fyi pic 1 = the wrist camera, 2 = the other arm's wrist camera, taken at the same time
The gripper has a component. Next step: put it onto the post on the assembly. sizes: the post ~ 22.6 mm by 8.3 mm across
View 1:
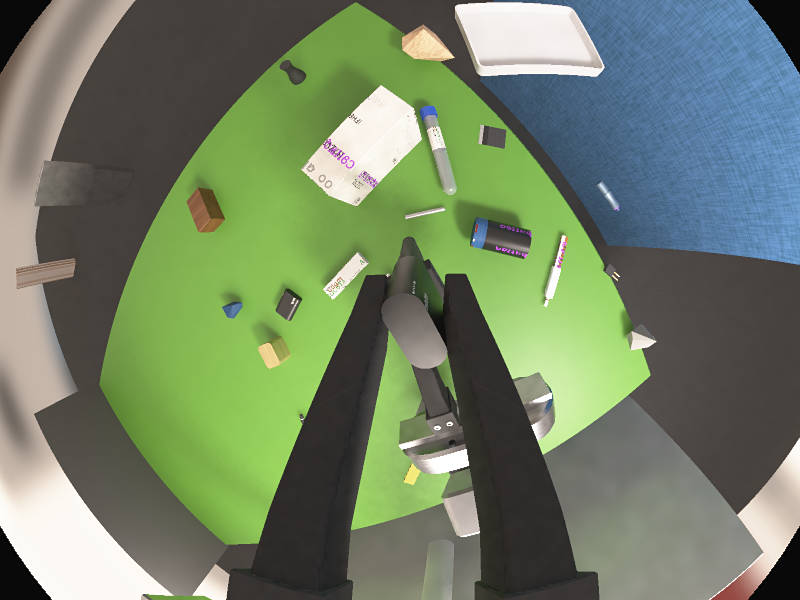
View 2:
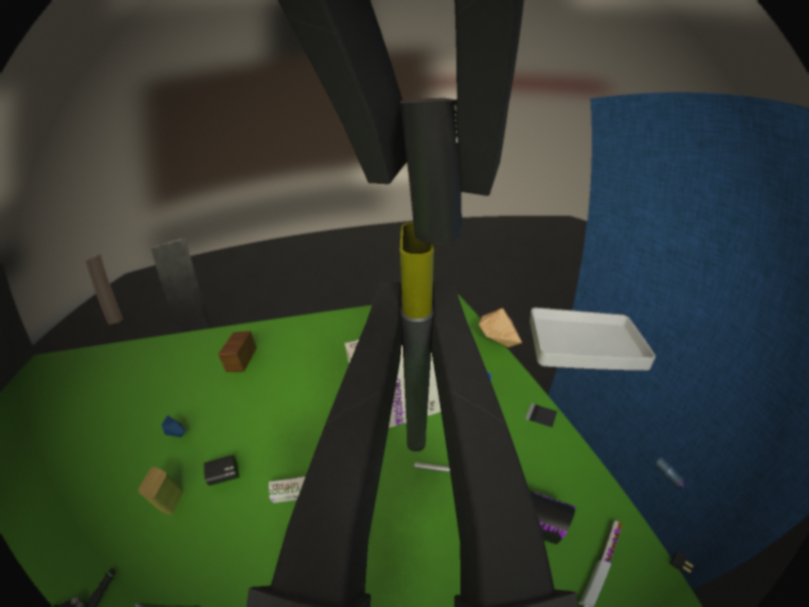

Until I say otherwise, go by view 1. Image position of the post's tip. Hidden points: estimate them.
[411, 301]
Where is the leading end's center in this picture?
[418, 286]
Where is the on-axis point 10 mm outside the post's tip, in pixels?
[411, 311]
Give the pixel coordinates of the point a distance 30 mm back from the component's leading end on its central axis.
[415, 327]
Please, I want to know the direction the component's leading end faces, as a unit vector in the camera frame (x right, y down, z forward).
[0.08, -0.44, 0.89]
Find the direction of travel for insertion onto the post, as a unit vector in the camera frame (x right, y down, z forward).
[0.05, -0.35, 0.93]
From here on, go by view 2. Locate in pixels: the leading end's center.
[434, 220]
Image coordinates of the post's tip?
[416, 236]
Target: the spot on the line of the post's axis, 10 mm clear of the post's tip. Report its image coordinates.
[415, 201]
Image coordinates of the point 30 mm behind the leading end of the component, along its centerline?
[427, 113]
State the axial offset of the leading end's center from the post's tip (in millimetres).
2.5 mm
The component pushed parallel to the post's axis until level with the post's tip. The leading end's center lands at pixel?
[434, 228]
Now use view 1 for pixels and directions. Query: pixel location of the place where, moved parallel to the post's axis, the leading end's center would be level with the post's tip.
[418, 284]
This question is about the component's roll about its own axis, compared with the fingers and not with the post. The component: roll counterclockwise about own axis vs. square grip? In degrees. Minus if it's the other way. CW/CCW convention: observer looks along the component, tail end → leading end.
+26
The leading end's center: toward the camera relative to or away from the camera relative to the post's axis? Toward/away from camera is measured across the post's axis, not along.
Toward
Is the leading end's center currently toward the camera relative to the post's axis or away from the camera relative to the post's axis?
Toward
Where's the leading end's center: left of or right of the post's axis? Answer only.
Right
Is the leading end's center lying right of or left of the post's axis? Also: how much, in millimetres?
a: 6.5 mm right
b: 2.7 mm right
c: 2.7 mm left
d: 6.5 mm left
b
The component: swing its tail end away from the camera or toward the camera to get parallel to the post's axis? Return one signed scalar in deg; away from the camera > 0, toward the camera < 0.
-5
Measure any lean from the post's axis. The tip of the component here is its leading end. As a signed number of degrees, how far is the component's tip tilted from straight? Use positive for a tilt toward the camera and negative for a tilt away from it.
+5°
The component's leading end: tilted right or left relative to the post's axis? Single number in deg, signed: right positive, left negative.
+2
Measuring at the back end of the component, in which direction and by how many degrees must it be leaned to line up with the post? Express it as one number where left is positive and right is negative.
-2°
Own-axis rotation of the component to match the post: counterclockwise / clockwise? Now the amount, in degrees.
Clockwise, 2 degrees
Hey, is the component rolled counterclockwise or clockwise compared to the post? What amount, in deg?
Counterclockwise, 2 degrees
